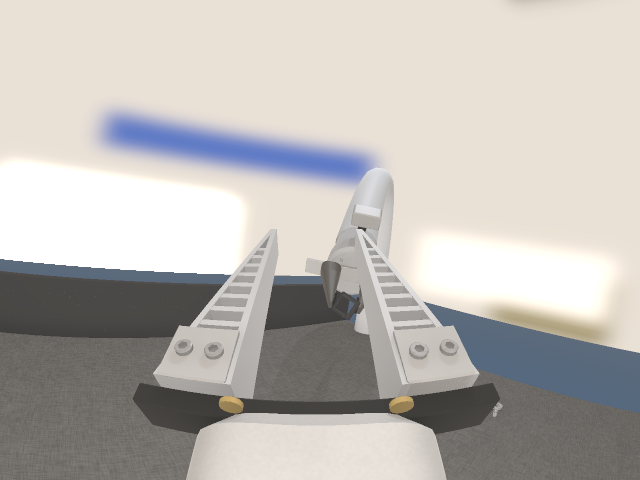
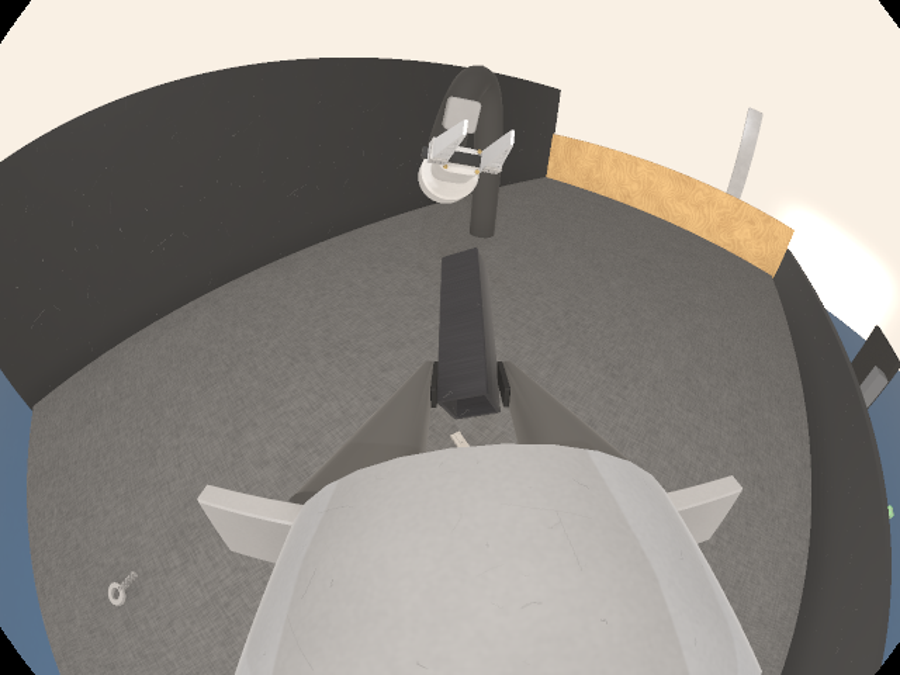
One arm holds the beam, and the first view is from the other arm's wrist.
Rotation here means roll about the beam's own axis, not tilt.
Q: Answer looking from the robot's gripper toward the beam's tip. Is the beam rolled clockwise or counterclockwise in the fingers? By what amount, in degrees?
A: Counterclockwise, 21.7°
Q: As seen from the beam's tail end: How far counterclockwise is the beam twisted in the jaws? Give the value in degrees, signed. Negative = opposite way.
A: 21.7
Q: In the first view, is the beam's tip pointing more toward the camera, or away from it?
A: Toward
